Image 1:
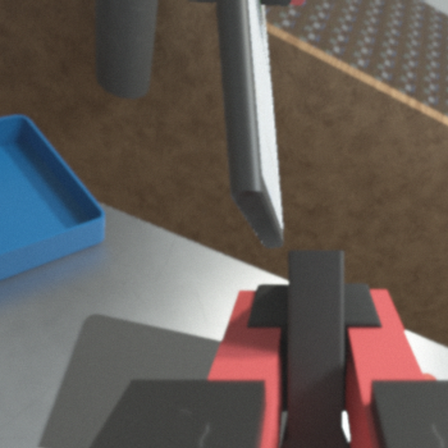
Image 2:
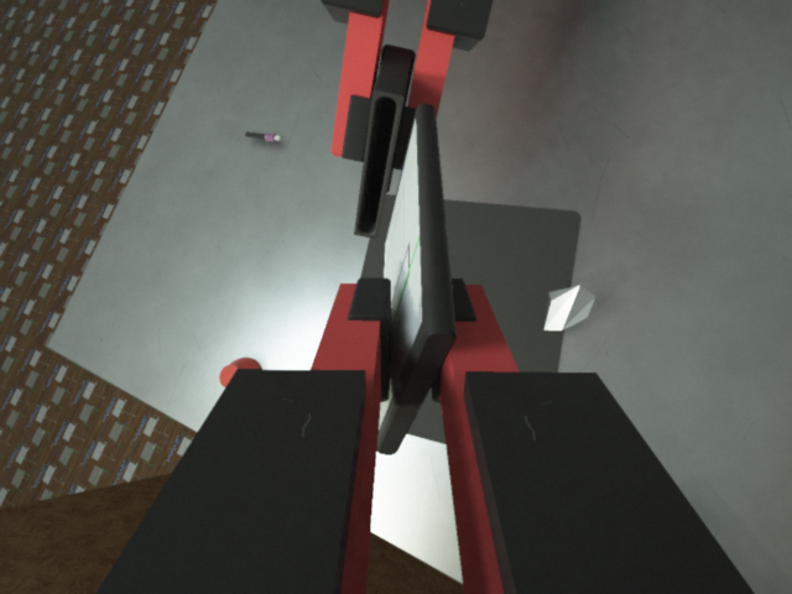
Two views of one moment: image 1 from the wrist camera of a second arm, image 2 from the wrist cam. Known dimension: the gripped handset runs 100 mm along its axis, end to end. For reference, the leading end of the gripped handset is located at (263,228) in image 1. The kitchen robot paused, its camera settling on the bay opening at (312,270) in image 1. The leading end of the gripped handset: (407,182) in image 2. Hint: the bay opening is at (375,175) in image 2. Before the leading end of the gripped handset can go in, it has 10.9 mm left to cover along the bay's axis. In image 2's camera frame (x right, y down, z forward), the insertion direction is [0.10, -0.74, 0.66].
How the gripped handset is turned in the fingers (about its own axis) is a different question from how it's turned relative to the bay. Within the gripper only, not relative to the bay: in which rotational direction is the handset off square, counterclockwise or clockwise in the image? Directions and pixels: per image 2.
Clockwise
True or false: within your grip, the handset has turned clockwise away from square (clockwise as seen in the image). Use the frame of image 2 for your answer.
True
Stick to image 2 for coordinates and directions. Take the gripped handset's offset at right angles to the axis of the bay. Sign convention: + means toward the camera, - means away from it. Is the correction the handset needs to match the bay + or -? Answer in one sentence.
The correction is -.
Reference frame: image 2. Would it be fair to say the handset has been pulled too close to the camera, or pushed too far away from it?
pulled
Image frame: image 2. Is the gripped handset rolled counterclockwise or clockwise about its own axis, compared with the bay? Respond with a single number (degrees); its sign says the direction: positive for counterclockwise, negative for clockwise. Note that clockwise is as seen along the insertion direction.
-1
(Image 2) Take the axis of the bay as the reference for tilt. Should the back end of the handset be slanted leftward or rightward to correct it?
It should be slanted leftward.
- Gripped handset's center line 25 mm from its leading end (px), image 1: (256,140)
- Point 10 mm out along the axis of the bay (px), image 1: (312,236)
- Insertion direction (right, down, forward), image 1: [0.00, 1.00, -0.03]
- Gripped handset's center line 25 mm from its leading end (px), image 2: (407,221)
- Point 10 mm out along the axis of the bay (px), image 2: (372,188)
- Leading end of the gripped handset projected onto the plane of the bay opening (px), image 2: (409,168)
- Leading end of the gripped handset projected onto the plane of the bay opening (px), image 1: (263,267)
